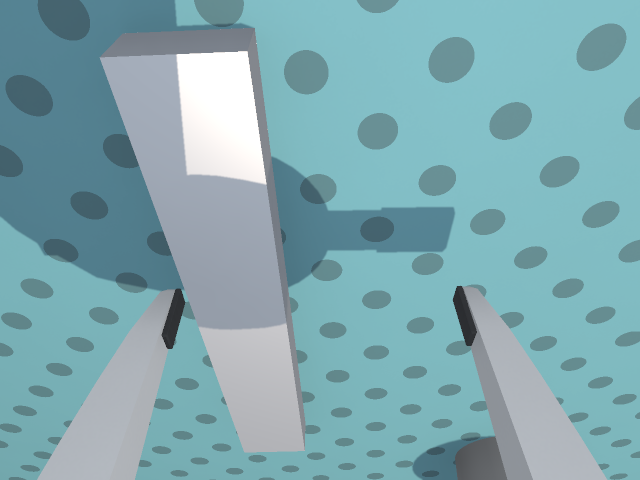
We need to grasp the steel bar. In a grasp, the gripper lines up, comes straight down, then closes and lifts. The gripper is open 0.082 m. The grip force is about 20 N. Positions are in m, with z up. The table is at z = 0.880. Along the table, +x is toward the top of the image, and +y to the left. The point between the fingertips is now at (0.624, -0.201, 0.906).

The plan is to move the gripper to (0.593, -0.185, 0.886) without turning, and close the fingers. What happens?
It's held firmly, and lifts cleanly.

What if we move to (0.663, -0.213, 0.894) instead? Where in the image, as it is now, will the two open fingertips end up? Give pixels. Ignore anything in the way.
(210, 163) and (520, 160)

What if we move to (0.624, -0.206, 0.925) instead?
(187, 348) and (489, 345)

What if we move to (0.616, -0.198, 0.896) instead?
(187, 287) and (434, 285)
